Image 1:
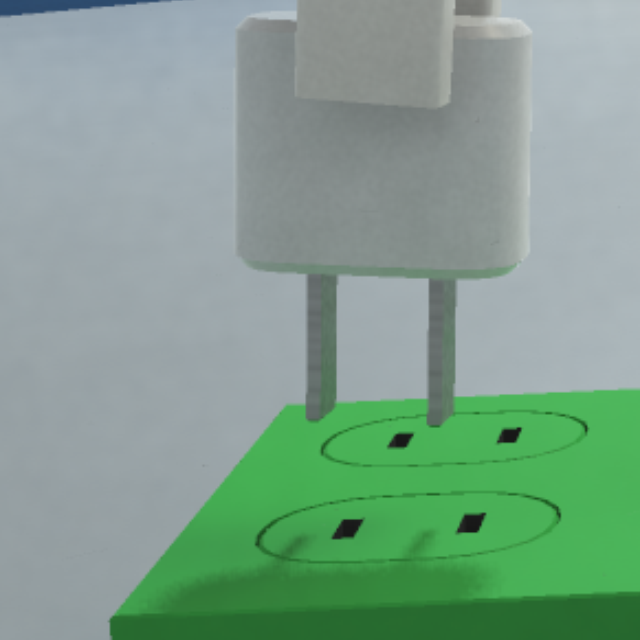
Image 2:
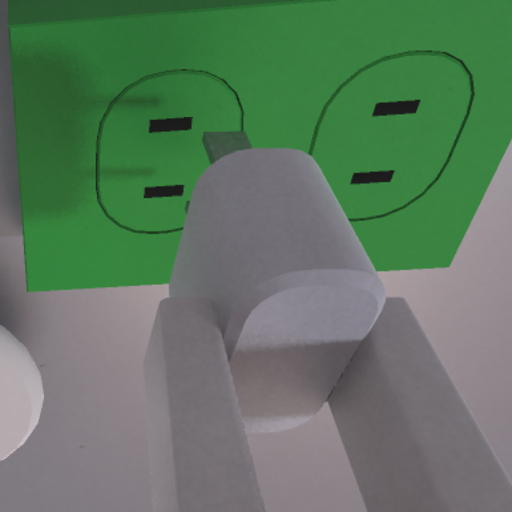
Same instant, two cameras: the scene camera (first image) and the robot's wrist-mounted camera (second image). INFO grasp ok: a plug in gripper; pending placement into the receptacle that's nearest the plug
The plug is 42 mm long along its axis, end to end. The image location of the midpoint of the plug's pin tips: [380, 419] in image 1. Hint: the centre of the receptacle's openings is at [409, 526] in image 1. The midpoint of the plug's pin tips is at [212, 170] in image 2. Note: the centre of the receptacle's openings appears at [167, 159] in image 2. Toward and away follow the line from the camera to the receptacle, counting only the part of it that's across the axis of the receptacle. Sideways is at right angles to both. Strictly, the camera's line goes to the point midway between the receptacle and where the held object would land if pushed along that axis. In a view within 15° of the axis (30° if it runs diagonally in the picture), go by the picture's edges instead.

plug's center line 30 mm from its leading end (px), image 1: [384, 134]
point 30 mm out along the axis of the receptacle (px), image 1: [390, 239]
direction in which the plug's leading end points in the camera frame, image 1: [-0.03, 0.99, 0.10]
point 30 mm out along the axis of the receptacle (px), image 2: [199, 262]
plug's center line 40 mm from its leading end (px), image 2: [281, 355]
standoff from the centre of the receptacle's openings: 10.1 mm
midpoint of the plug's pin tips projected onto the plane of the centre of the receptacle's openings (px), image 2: [200, 140]
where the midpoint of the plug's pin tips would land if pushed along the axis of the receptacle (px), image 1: [387, 512]
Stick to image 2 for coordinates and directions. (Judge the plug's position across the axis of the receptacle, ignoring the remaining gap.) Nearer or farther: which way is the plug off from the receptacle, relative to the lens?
Nearer
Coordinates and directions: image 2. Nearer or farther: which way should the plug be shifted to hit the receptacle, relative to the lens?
Farther
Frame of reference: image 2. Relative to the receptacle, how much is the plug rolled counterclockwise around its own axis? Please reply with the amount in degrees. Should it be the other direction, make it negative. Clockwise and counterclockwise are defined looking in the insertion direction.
-4.8
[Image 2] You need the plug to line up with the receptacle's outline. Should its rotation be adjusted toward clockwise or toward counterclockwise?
It should be adjusted toward counterclockwise.
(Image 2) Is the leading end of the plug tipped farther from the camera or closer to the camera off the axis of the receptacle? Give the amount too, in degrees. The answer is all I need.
closer, 4.3°
